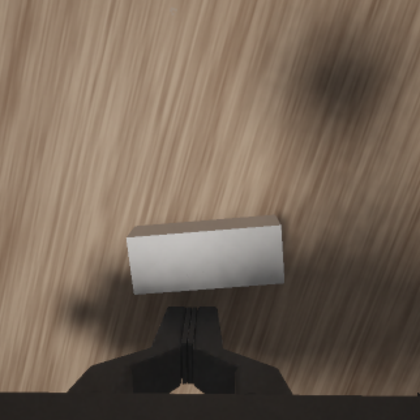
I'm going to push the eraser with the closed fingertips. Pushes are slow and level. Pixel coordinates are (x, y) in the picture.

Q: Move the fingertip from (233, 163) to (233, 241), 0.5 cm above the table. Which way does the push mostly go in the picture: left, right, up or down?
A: down

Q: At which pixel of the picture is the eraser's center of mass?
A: (206, 253)

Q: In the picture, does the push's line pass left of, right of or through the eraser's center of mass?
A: Right of it

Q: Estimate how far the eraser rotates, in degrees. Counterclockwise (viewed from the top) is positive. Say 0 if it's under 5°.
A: -17
